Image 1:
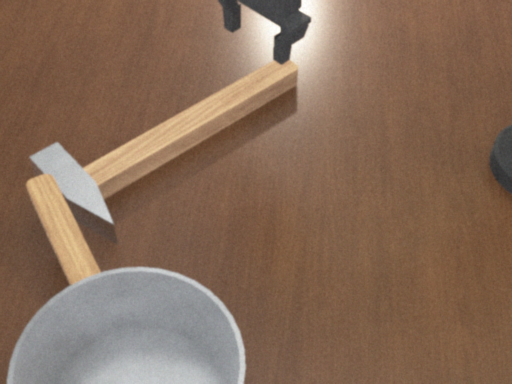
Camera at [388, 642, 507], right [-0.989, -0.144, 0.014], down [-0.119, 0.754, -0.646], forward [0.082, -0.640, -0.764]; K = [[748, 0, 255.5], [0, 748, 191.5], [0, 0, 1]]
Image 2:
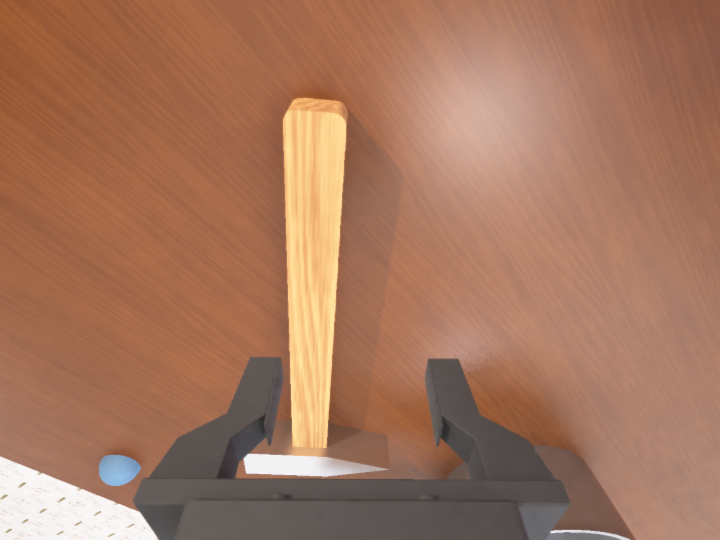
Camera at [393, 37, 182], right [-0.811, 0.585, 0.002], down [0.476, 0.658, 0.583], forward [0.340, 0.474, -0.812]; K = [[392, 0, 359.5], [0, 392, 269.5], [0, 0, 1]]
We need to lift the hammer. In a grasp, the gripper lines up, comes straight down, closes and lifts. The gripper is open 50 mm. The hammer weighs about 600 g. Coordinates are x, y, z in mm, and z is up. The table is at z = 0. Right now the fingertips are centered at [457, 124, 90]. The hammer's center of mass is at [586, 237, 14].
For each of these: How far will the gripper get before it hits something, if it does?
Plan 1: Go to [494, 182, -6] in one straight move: About 86 mm
